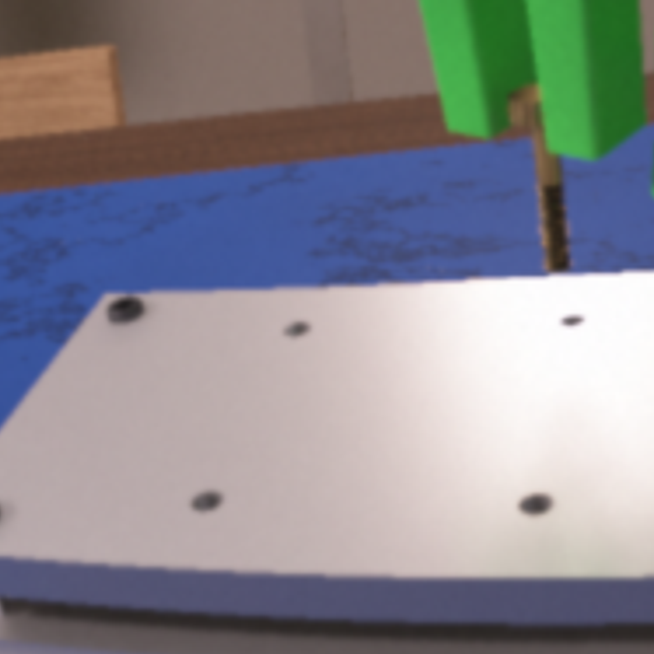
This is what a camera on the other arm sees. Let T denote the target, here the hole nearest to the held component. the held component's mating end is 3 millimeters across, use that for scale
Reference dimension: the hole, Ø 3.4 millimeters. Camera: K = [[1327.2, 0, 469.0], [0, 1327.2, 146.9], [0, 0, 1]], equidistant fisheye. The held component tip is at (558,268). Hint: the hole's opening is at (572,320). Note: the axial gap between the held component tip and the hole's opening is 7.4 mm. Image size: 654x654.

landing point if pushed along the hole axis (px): (565,326)
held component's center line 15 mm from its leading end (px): (546,138)
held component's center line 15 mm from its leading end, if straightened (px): (542,143)
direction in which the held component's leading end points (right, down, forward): [0.11, 0.95, 0.30]
